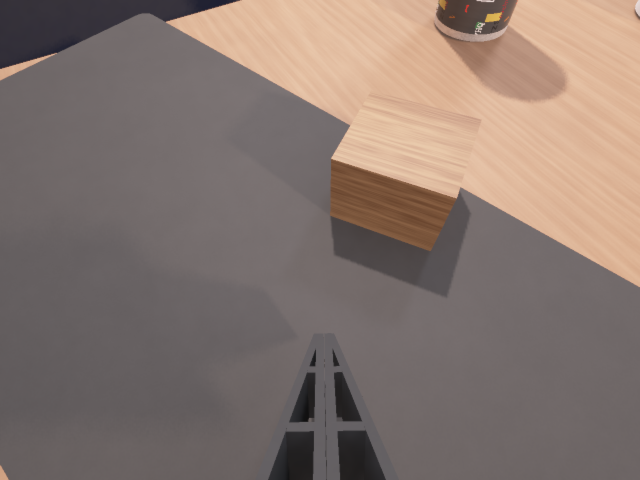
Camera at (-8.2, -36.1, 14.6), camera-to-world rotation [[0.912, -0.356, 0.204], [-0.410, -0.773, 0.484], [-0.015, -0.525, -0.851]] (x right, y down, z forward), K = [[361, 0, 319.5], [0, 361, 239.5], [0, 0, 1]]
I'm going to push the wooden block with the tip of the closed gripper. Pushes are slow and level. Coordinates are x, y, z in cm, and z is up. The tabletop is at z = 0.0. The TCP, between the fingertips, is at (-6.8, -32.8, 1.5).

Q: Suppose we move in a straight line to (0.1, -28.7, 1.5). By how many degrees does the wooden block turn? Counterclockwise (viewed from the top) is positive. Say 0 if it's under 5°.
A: 23
